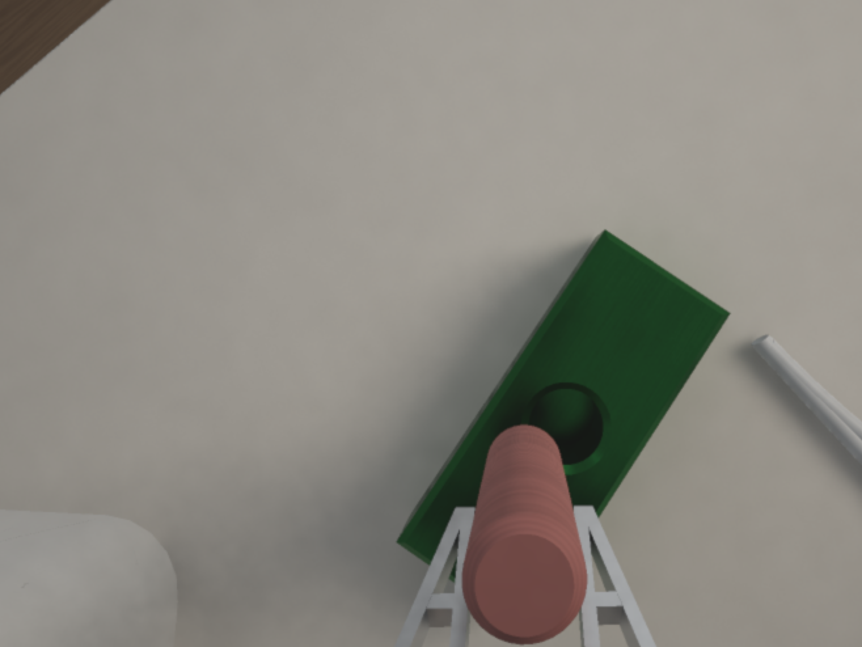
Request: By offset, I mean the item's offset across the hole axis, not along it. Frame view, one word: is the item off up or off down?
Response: down
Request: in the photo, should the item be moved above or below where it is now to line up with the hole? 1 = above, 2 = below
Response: 1
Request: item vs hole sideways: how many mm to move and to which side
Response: 11.0 mm, right
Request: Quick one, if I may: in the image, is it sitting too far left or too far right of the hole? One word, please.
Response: left
